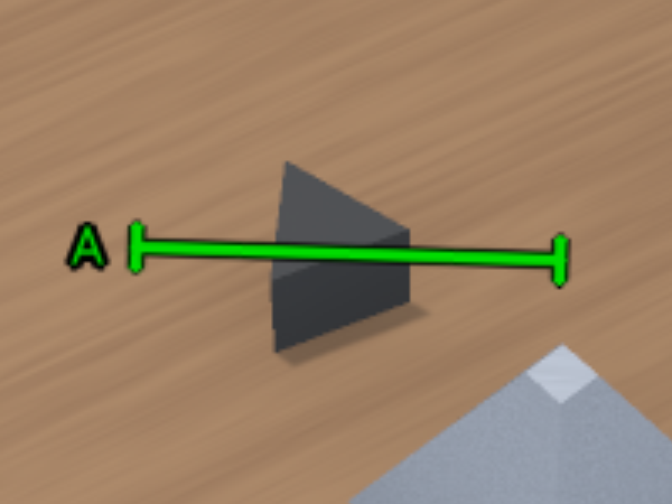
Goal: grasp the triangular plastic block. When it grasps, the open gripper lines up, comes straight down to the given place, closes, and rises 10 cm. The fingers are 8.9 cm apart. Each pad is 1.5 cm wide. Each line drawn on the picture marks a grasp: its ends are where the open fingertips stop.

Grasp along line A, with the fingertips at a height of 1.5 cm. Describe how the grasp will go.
It's held firmly, and lifts cleanly.
